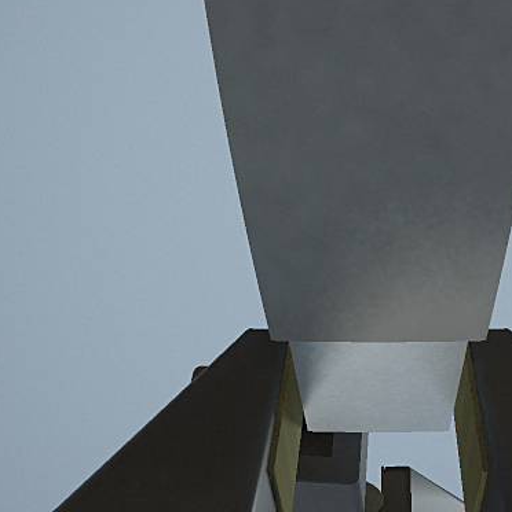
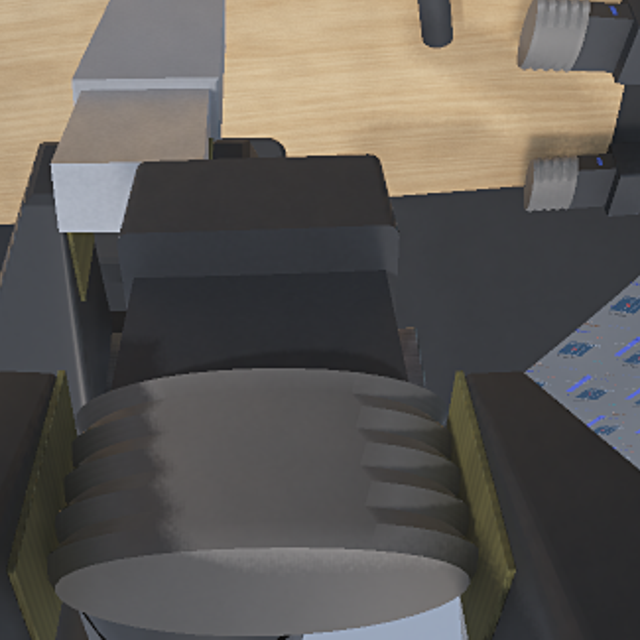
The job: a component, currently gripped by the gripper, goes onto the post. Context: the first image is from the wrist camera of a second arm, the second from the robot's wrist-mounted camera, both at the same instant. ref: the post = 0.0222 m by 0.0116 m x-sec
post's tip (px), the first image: [378, 400]
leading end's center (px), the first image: [269, 421]
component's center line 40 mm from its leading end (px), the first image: [299, 498]
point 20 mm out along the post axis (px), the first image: [378, 449]
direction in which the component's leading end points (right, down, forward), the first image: [-0.03, -0.76, -0.65]
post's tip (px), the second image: [129, 198]
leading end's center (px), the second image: [260, 227]
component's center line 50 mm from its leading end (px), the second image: [261, 512]
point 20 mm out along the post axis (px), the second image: [112, 275]
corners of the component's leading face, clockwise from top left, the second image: [135, 160], [381, 152], [376, 288], [151, 295]
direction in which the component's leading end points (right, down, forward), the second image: [-0.01, -0.47, 0.88]
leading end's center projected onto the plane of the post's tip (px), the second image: [259, 199]
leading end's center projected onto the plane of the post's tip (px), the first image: [262, 400]
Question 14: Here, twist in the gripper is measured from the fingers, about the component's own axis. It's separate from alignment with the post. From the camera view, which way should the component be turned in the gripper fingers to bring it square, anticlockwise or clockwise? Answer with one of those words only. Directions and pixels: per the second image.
clockwise
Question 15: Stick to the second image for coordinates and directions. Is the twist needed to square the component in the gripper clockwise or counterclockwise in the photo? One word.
clockwise
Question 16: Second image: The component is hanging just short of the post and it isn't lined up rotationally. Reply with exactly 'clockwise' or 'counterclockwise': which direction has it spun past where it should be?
counterclockwise
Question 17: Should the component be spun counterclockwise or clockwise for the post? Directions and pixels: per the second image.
Clockwise
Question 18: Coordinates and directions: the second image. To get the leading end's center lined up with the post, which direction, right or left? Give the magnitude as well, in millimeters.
left, 19.0 mm
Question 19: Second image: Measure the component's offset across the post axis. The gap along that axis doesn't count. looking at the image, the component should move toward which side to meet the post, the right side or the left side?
the left side
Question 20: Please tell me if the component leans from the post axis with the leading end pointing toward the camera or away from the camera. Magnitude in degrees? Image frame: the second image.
toward, 1 deg
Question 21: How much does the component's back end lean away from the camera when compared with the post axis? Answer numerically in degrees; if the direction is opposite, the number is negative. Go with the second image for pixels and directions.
+1
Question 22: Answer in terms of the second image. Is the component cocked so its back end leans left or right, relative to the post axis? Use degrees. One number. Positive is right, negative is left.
-1
